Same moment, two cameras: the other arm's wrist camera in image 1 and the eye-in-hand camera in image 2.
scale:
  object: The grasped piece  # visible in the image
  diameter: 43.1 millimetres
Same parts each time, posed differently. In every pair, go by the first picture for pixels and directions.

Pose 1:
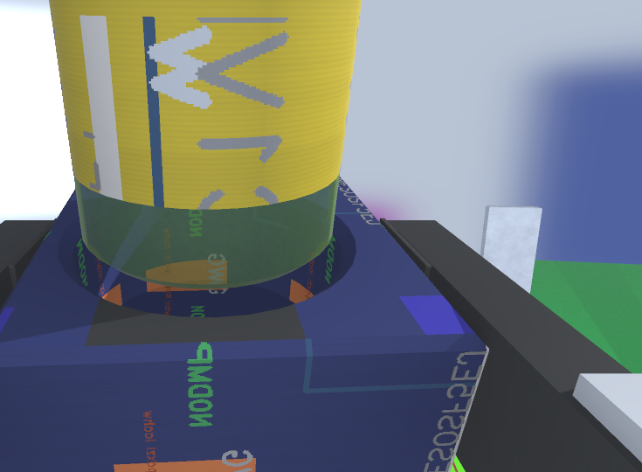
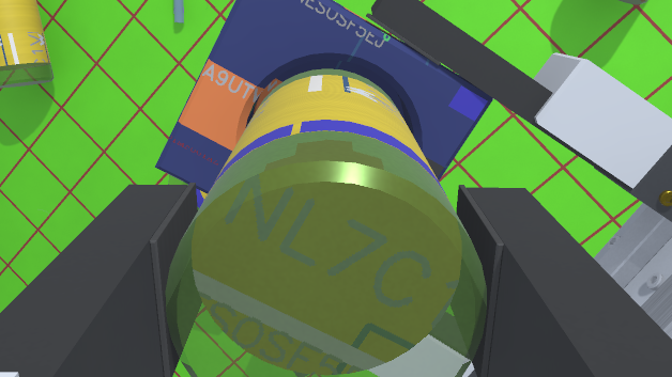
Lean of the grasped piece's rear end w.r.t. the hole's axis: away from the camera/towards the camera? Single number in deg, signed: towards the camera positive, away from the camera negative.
0.0

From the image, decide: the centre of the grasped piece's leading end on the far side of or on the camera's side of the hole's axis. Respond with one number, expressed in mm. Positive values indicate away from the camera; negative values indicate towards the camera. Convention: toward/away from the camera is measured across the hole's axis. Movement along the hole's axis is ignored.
0.5

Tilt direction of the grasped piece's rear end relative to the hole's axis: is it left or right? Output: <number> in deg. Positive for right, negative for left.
0.1

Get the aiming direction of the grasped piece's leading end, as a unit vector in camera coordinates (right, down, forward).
[-0.01, 0.90, 0.45]

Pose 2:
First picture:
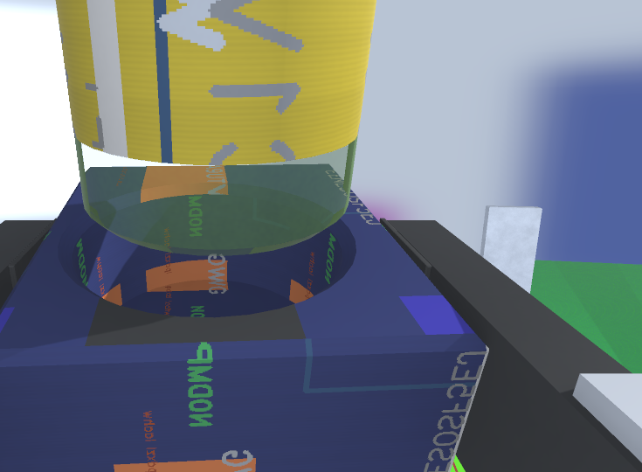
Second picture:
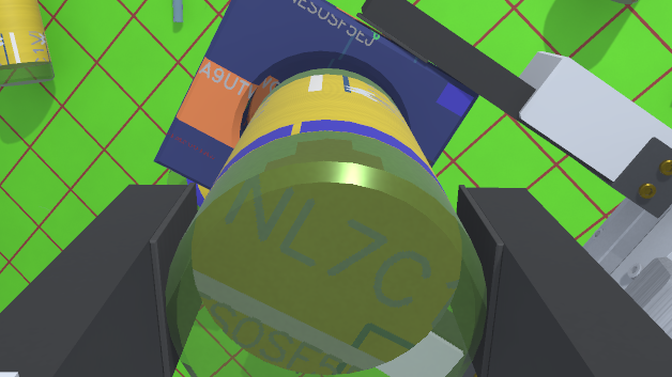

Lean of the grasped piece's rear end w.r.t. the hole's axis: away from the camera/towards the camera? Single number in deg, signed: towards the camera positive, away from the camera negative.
-0.1

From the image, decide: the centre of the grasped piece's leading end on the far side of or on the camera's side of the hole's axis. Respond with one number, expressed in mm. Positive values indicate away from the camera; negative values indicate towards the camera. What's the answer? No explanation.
-1.3

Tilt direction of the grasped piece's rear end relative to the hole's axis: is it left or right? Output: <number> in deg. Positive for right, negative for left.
0.0

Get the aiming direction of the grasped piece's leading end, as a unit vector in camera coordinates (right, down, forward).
[0.00, 0.90, 0.44]

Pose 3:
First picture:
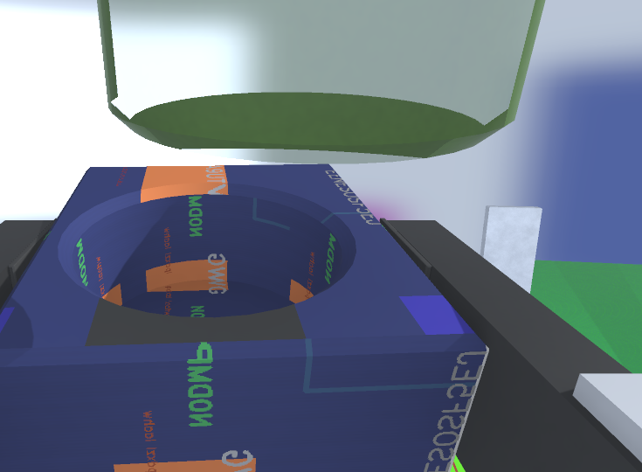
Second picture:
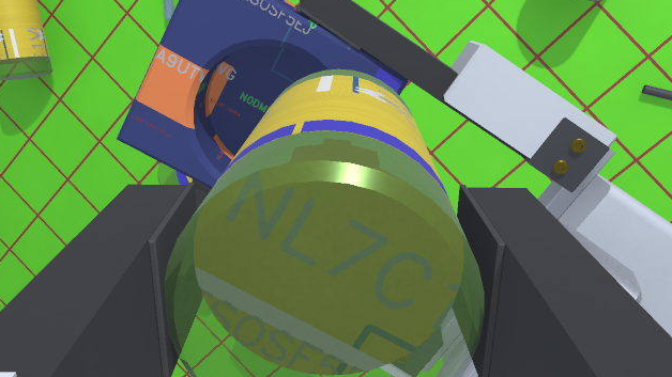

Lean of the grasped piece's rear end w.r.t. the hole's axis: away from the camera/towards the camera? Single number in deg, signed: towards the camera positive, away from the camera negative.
-1.2

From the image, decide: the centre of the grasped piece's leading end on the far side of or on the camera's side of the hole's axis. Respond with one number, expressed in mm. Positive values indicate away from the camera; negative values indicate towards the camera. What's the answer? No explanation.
-19.2

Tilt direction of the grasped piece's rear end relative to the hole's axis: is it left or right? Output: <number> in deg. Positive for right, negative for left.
-0.7

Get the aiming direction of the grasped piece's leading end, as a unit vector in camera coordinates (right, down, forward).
[0.01, 0.90, 0.43]
